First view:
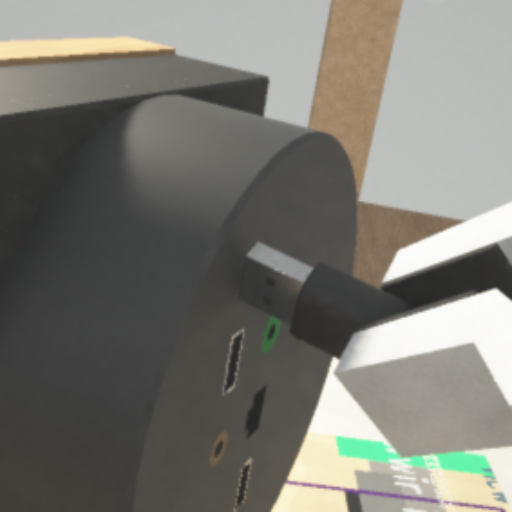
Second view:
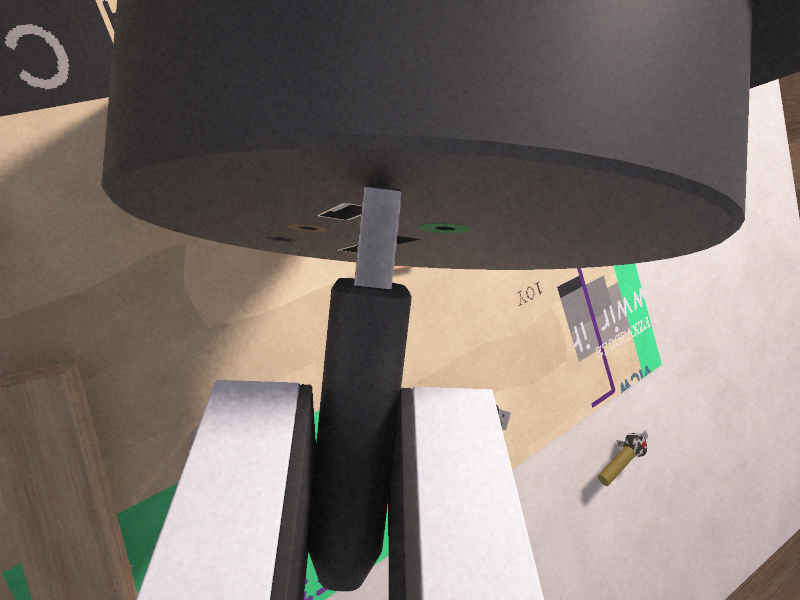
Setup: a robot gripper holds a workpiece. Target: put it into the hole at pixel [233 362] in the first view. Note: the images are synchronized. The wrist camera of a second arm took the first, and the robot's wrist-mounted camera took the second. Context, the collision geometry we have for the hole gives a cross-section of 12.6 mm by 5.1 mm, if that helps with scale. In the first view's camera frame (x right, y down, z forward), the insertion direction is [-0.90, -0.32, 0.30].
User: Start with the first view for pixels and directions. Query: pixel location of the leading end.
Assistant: [247, 271]
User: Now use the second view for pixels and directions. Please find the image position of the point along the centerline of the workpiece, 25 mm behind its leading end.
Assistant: [361, 381]
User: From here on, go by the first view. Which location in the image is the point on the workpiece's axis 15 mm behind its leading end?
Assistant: [319, 305]
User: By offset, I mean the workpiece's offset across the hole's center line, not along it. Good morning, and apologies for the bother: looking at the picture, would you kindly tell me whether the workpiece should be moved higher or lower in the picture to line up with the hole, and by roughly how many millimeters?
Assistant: Lower, by 17.5 mm
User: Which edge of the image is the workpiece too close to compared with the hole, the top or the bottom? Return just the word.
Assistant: top
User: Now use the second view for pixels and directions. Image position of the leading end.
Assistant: [381, 191]
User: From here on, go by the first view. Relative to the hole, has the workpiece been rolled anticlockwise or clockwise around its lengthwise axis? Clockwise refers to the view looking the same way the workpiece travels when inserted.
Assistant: anticlockwise
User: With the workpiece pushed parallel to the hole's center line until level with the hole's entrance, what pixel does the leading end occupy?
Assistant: [242, 269]
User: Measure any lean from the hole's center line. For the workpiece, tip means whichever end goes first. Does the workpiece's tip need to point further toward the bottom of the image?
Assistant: Yes
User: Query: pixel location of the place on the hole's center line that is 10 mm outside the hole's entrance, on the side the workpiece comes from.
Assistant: [278, 378]
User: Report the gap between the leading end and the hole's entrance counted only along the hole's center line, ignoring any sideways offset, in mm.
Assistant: 1.1 mm
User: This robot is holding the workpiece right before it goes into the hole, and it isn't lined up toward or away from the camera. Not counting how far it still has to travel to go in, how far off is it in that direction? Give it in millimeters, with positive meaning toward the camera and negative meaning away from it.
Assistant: +11.7 mm
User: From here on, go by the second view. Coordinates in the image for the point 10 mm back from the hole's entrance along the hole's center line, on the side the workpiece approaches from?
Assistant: [341, 271]
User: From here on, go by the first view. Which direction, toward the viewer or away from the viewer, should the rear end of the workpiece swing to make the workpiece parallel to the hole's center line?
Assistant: toward
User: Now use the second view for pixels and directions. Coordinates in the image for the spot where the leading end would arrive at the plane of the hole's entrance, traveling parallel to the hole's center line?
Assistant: [382, 182]
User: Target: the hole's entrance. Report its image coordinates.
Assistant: [345, 212]
